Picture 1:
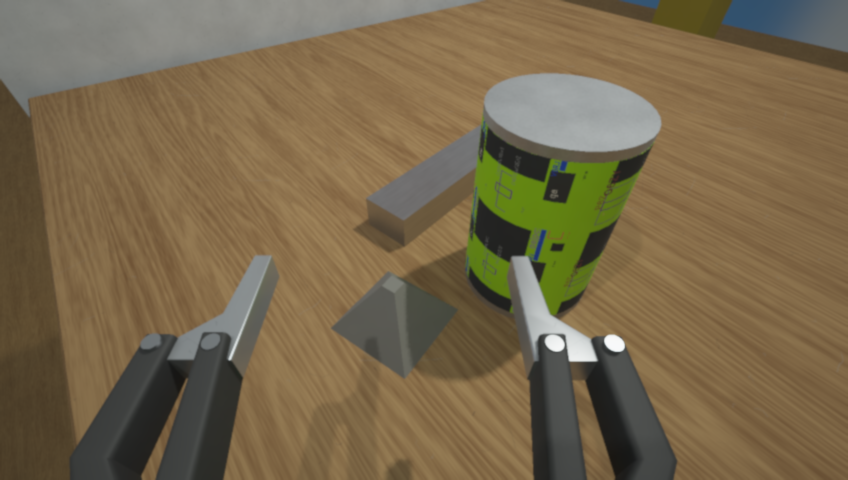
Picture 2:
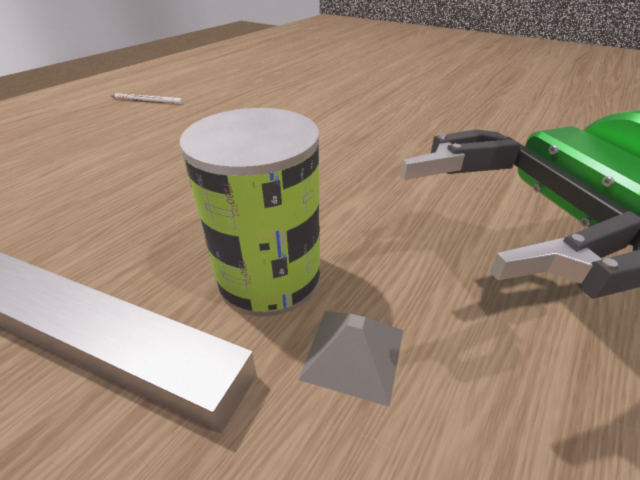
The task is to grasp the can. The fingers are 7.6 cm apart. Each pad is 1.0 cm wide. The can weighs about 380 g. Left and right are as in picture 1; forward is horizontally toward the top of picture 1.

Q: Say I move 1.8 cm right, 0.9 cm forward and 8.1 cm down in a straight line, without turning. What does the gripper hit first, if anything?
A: The table
